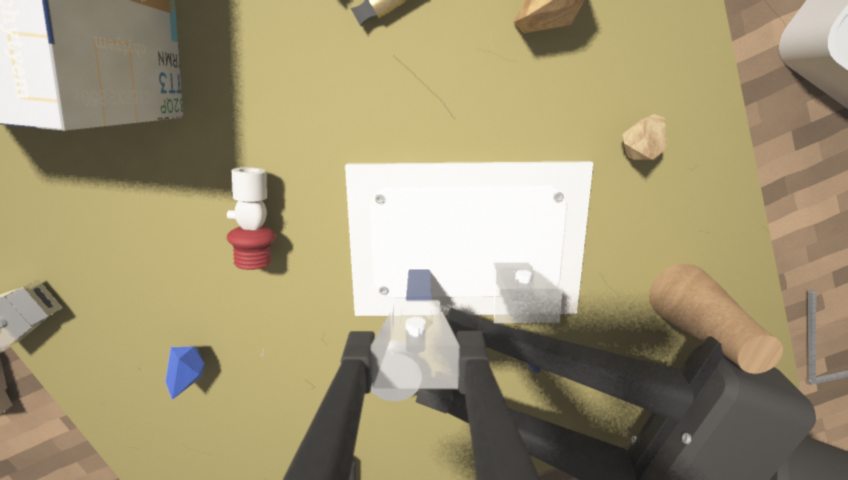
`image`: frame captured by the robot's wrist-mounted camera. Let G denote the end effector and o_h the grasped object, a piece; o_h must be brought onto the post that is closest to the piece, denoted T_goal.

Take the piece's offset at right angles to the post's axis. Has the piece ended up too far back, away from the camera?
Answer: No
